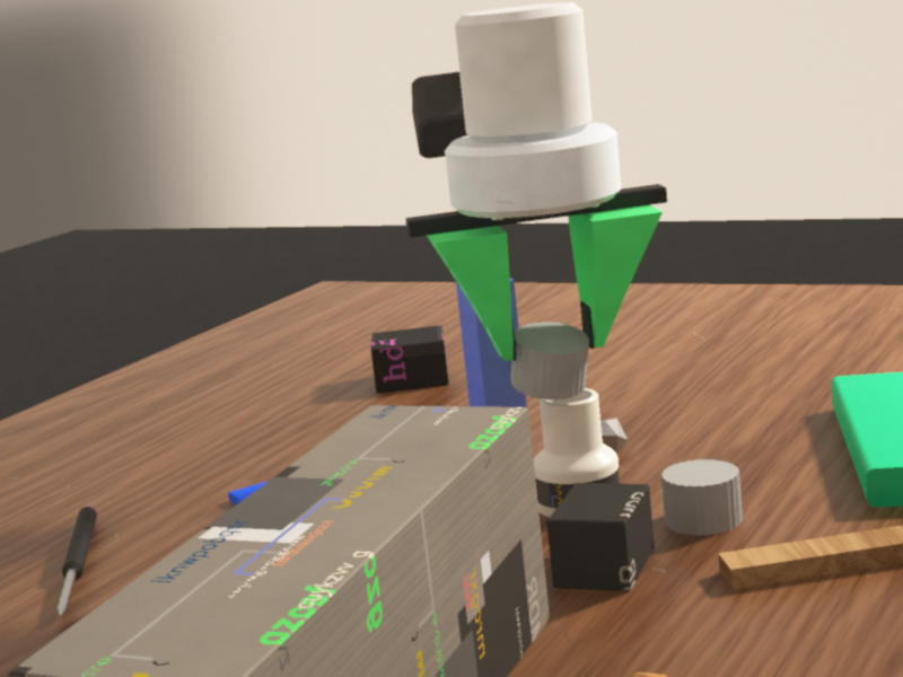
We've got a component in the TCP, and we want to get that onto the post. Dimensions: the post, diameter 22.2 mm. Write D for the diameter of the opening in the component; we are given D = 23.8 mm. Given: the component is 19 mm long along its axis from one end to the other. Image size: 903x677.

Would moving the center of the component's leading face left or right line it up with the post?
right
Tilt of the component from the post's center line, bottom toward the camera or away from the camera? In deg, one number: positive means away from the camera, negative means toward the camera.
+11
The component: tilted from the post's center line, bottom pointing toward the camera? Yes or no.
no
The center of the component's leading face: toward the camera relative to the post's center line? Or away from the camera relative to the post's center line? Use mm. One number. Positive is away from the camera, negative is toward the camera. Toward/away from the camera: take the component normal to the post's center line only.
-6.2
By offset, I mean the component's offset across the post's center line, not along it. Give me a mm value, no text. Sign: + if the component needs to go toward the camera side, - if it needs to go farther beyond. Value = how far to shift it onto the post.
-6.2
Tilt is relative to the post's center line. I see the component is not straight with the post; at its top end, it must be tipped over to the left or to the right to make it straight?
It must be tipped to the left.
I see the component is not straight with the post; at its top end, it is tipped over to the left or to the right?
It is tipped to the right.
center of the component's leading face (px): (547, 382)
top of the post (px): (568, 396)
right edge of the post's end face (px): (596, 393)
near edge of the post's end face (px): (569, 404)
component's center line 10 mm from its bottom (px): (549, 358)
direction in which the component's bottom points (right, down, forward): [-0.05, 0.90, 0.43]
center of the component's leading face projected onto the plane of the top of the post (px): (549, 402)
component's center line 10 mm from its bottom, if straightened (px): (545, 357)
